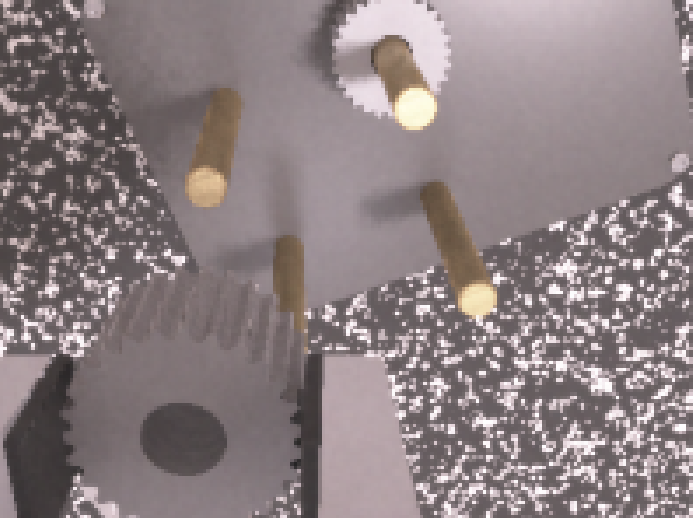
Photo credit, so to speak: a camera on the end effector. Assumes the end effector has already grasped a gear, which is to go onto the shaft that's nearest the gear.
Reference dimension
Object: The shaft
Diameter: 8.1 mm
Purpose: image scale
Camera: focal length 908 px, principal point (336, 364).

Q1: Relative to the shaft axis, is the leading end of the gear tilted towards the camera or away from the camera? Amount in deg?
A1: away, 1.7°
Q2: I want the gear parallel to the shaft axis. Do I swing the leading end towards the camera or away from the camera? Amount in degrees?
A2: towards, 1.7°
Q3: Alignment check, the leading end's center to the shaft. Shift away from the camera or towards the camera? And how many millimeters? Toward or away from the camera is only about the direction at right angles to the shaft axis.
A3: towards, 0.6 mm
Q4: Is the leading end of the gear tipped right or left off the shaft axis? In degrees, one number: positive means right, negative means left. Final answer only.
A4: 2.9
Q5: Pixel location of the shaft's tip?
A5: (205, 188)
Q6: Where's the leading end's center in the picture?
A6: (204, 363)
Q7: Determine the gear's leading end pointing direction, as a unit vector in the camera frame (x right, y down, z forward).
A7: [0.00, -0.46, 0.89]
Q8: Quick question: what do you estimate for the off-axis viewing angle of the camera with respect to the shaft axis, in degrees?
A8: 19.7°
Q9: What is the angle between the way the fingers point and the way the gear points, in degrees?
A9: 0.0°
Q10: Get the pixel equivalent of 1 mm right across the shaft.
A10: 5.4
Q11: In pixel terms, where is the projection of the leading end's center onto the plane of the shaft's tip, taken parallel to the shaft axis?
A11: (232, 197)
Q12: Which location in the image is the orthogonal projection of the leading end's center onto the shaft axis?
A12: (165, 351)
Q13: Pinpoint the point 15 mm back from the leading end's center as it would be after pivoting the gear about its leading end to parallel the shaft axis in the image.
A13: (193, 428)
